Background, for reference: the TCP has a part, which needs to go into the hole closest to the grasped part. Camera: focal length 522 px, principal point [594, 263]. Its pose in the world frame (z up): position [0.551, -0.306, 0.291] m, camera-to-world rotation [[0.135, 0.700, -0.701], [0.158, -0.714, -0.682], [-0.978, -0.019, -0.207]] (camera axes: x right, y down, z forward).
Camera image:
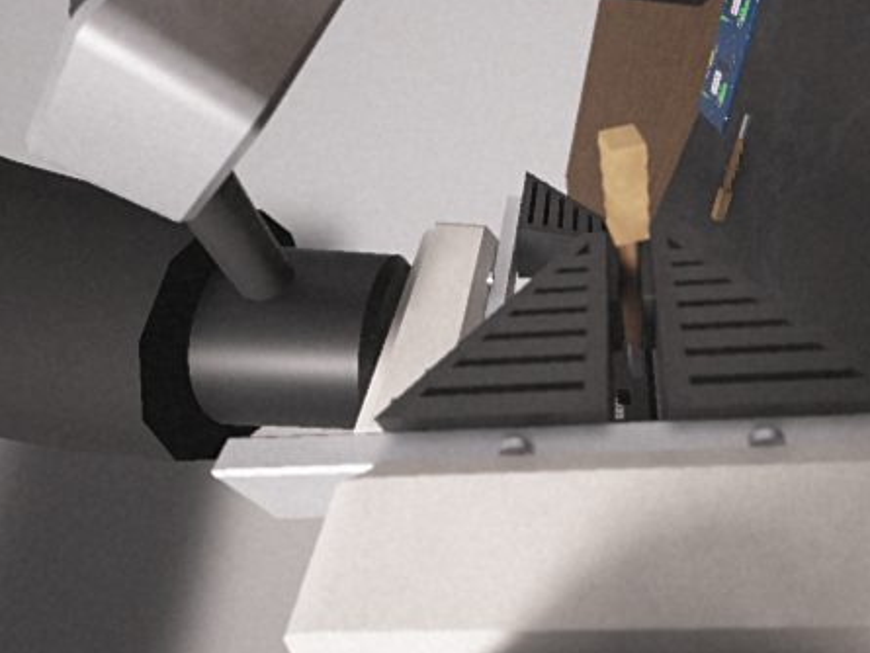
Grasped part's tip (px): [635, 370]
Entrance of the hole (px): [624, 395]
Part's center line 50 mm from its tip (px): [627, 232]
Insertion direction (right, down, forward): [0.04, 0.70, 0.71]
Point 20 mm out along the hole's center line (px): [624, 353]
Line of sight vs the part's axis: 33 degrees
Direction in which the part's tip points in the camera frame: [0.09, 0.70, 0.71]
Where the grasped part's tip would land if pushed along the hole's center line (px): [635, 384]
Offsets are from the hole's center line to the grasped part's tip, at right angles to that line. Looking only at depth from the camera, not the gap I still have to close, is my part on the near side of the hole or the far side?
It's on the far side.
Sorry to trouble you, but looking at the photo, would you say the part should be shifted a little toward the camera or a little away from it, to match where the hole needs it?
toward
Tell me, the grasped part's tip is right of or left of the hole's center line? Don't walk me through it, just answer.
Right
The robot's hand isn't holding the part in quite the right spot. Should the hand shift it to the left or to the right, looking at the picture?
It should shift it to the left.
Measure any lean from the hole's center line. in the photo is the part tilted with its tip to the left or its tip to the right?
right
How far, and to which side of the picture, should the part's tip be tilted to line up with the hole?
3° to the left
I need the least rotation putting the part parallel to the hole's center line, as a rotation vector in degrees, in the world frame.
[-3, 0, 0]
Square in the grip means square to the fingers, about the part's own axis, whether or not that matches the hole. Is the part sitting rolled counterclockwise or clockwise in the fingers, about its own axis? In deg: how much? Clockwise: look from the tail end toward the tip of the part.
Can't tell exactly from this view: probably between 10 degrees counterclockwise and 42 degrees counterclockwise. A closer look or another angle would help.
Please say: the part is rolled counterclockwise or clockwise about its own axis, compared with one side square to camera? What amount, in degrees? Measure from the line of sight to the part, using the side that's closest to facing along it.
Hard to tell from this view: probably between 10 degrees clockwise and 23 degrees counterclockwise. I'd look again from closer, or from another side.
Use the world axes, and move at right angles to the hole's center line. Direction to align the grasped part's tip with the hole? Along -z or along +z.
+z
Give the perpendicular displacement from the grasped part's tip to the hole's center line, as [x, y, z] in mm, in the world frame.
[3.0, -0.7, 3.6]
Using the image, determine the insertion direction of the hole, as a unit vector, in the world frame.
[0.00, -0.98, -0.20]
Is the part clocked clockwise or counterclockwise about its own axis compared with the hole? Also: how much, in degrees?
Can't tell exactly from this view: probably between 3 degrees clockwise and 30 degrees counterclockwise. I'd look again from closer, or from another side.
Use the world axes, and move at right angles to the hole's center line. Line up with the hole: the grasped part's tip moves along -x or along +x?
+x
